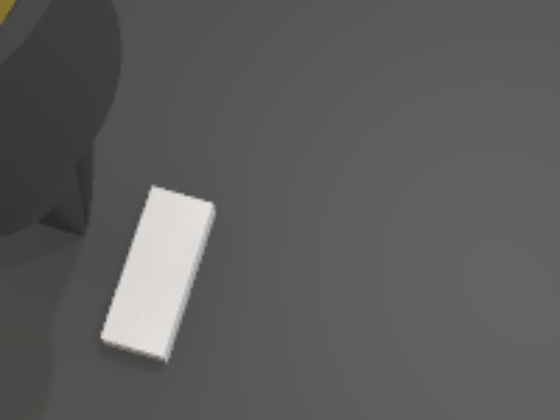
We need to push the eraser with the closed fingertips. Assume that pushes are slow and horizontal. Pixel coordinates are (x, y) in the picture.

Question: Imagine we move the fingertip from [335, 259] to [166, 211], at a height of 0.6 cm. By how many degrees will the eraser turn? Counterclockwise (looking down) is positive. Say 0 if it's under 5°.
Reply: 32
